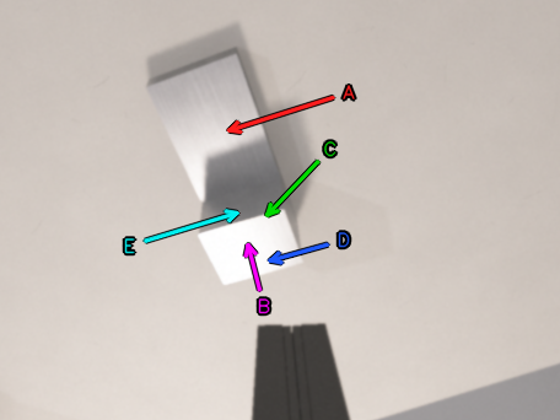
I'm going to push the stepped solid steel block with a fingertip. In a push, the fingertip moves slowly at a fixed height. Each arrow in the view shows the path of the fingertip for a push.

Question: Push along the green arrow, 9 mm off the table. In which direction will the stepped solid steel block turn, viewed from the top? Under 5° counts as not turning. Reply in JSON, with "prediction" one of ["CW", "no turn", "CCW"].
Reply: {"prediction": "CW"}
